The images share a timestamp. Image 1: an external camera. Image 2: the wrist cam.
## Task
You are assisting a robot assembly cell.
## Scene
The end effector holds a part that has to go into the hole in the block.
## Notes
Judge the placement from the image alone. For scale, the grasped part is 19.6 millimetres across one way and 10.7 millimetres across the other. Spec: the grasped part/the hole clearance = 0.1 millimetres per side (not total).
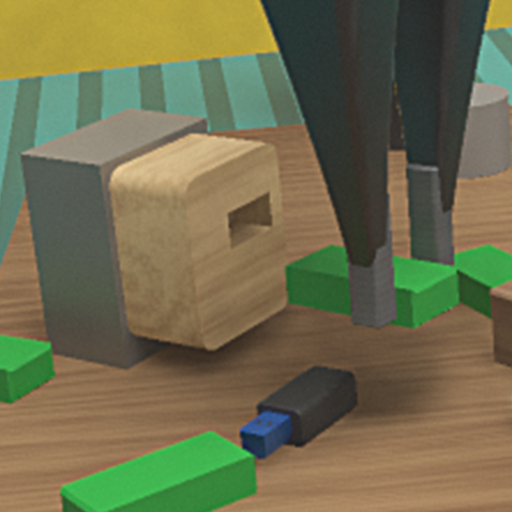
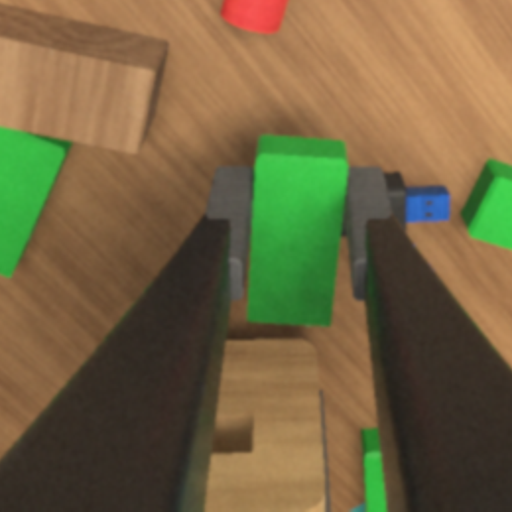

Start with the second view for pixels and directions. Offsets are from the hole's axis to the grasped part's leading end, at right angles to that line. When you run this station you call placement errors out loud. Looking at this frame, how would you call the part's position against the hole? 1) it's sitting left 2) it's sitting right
2
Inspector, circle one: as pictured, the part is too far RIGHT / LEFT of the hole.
Right
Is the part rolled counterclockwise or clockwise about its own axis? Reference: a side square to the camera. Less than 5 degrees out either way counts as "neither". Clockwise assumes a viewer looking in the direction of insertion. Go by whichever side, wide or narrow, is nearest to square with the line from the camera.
neither
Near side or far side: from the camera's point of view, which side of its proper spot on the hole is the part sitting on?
Far side
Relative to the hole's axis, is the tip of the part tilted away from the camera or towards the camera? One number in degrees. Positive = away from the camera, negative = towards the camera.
1
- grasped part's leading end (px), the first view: (306, 272)
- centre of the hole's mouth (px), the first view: (250, 220)
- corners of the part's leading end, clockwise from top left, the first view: (284, 267), (325, 248), (328, 278), (287, 297)
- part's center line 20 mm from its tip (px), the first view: (364, 284)
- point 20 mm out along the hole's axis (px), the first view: (307, 229)
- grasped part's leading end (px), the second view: (289, 311)
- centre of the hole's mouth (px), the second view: (213, 434)
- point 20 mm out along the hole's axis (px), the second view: (209, 370)
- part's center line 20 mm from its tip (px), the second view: (294, 240)
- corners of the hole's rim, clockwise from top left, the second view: (176, 416), (254, 414), (252, 453), (169, 454)
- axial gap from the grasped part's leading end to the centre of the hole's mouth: 33.1 mm
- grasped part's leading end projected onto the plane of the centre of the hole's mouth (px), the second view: (290, 417)
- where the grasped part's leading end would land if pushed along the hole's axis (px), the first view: (210, 256)
